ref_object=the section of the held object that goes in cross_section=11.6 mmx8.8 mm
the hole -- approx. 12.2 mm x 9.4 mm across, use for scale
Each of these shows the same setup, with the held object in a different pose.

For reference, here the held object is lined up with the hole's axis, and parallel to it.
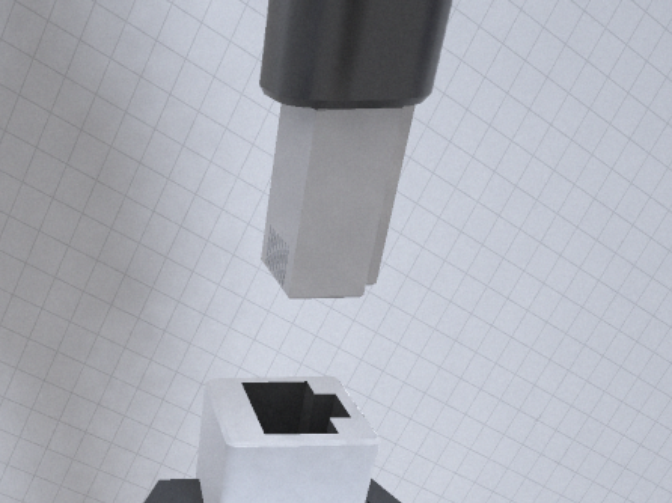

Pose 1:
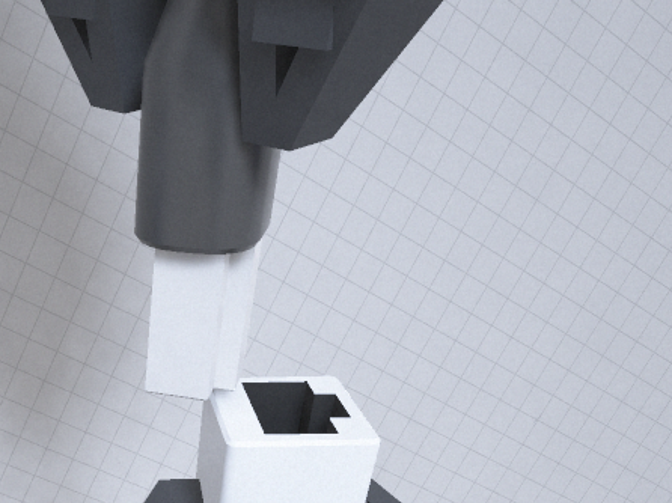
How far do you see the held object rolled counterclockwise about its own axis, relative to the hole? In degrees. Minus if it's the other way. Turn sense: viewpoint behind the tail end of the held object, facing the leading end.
-20
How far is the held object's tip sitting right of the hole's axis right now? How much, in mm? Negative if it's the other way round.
-10.7
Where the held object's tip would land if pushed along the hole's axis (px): (187, 386)

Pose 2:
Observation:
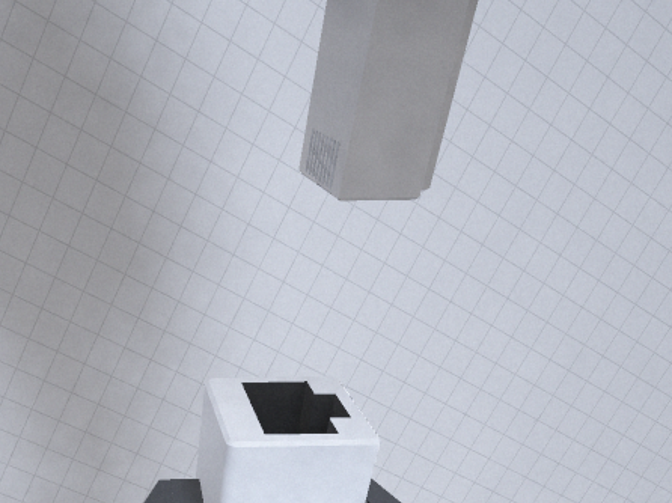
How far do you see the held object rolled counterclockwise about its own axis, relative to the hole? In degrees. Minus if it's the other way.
+2
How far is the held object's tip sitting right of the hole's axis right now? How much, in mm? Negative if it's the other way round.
+2.5
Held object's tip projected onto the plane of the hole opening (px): (312, 409)

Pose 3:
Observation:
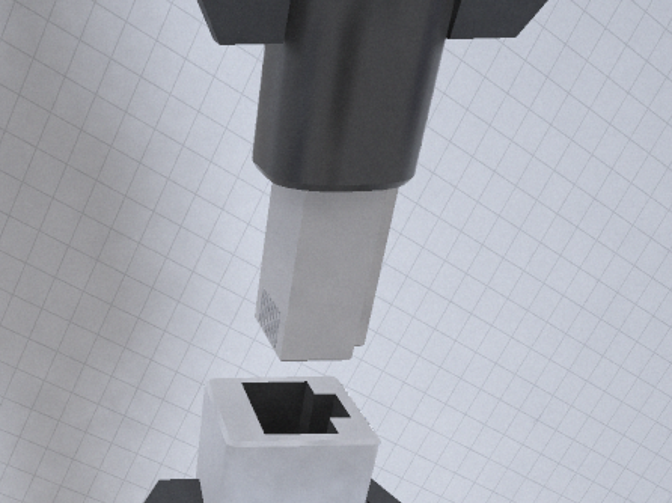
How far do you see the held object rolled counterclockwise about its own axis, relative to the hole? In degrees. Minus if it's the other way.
0
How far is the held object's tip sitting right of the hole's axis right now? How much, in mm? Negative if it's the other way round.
+0.1
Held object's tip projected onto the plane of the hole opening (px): (288, 407)
